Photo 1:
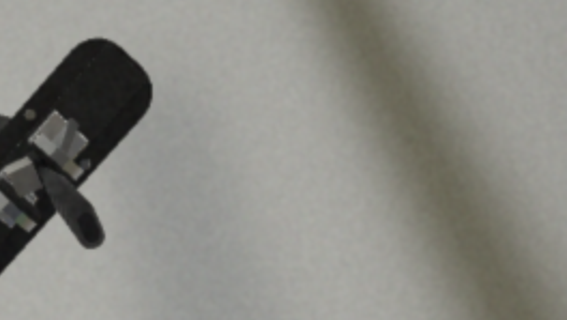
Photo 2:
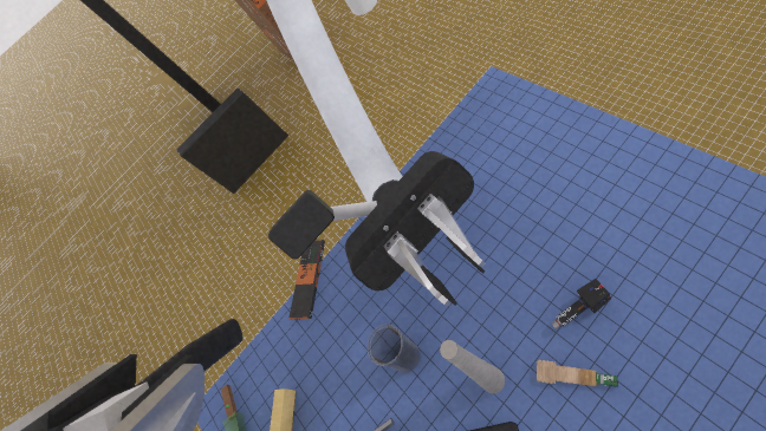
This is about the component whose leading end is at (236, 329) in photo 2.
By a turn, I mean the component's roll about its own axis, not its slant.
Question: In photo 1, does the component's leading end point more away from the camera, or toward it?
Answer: toward
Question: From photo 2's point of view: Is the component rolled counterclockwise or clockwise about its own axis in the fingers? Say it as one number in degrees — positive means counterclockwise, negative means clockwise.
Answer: +24
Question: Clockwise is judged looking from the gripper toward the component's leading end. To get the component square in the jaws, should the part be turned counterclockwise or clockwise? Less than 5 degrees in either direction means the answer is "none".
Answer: clockwise
